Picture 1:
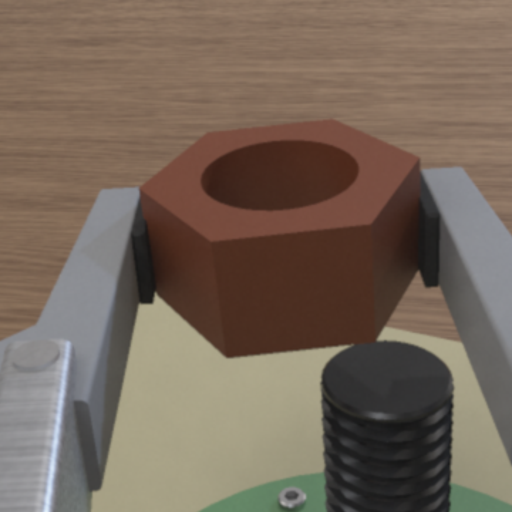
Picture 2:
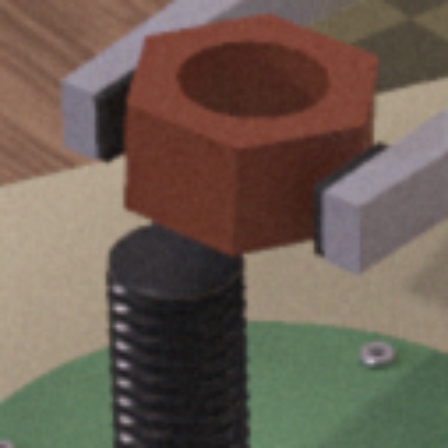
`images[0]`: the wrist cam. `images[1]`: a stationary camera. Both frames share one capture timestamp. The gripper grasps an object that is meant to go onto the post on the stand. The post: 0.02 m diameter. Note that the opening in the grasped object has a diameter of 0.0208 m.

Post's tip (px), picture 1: (386, 374)
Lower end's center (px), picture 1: (289, 282)
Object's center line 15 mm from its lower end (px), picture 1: (280, 186)
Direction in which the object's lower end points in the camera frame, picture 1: [0.10, 0.89, 0.45]
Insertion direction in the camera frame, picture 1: [0.07, 0.91, 0.40]
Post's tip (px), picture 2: (174, 255)
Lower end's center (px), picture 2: (249, 186)
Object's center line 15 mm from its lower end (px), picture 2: (252, 92)
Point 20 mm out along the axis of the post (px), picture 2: (170, 135)
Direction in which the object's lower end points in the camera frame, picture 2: [0.00, 0.88, 0.48]
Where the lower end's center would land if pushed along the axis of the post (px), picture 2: (251, 287)
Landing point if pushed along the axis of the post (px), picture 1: (294, 381)

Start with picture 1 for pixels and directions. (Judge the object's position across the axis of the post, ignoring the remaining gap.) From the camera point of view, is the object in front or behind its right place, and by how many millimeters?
In front, 1.5 mm

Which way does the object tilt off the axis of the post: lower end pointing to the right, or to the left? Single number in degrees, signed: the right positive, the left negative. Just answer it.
1

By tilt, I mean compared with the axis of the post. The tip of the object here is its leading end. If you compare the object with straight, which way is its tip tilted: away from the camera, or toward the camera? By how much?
Away from the camera, 3 degrees

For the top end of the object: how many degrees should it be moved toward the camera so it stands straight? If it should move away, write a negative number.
-3°
